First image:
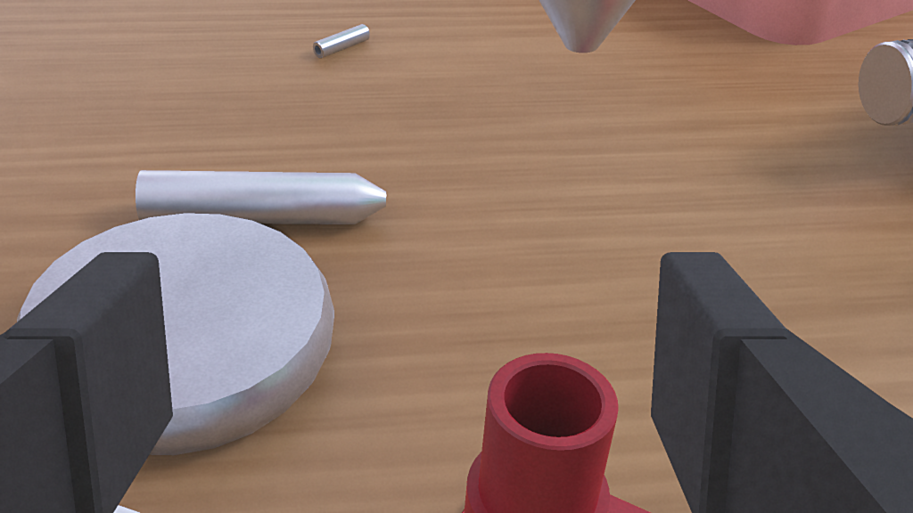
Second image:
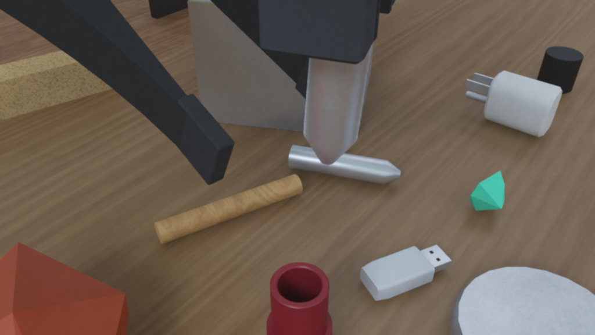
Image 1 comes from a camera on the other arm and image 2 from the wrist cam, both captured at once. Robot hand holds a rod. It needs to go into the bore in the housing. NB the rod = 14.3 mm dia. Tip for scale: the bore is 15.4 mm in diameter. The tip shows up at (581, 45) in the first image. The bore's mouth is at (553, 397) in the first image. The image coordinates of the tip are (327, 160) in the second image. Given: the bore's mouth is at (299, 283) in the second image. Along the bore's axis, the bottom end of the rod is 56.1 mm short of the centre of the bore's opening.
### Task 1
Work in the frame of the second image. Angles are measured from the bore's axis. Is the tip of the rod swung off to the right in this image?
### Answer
No.
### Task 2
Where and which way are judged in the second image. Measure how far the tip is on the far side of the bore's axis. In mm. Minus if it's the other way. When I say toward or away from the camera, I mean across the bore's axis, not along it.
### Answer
-4
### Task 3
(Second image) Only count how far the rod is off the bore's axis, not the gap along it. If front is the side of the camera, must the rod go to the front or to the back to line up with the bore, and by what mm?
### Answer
To the back, 4 mm.
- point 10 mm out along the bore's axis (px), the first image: (560, 351)
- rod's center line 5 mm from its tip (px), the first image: (584, 8)
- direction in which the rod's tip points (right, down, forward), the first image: [0.00, 0.80, 0.60]
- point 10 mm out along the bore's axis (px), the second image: (299, 263)
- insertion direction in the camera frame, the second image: [0.00, 0.80, 0.60]
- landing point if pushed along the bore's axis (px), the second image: (321, 294)
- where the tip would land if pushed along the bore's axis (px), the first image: (536, 358)
